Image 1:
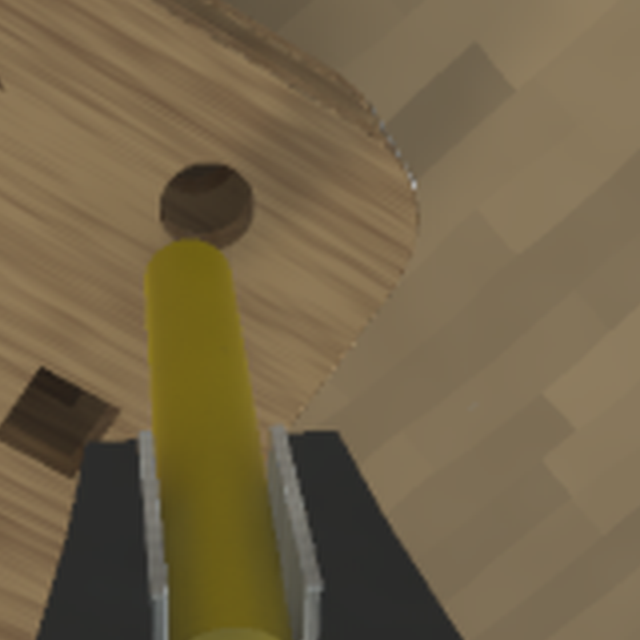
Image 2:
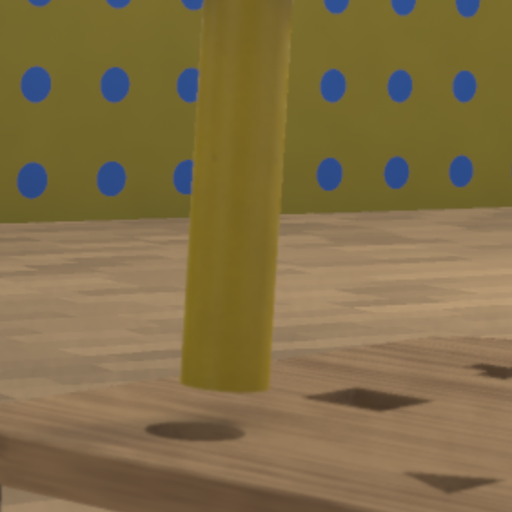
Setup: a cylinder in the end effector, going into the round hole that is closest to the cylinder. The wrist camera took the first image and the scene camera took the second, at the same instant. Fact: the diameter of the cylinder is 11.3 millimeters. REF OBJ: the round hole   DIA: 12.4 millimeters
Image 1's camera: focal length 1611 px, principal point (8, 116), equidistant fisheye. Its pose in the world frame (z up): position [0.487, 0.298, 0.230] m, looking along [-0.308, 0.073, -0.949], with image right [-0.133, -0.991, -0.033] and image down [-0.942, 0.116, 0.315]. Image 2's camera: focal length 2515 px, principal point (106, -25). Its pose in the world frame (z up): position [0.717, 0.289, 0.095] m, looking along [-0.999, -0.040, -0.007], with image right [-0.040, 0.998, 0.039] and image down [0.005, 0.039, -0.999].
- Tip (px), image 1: (188, 280)
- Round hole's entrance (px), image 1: (207, 207)
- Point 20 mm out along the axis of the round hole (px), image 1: (221, 271)
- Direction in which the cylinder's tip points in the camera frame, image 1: [0.05, -0.33, 0.94]
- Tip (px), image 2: (224, 385)
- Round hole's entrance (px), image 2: (194, 431)
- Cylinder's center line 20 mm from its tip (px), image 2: (234, 225)
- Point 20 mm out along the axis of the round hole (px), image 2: (201, 268)
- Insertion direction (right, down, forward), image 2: [-0.04, 1.00, 0.01]
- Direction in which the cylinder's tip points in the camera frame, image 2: [-0.06, 1.00, -0.01]
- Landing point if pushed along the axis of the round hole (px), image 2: (223, 421)
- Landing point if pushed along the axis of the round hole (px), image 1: (185, 265)

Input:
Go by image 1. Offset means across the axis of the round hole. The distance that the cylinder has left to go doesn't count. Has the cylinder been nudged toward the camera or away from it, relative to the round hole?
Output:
Away from it

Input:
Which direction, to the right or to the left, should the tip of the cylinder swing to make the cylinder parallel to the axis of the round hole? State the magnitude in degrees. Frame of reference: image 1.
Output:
1° left

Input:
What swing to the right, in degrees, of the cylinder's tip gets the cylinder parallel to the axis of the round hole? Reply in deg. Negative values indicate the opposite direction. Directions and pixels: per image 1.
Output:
-1

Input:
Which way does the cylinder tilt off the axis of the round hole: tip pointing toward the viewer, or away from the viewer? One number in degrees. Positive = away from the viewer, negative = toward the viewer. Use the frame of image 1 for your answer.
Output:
-1

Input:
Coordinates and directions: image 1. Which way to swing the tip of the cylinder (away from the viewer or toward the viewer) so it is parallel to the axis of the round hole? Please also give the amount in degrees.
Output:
1° away
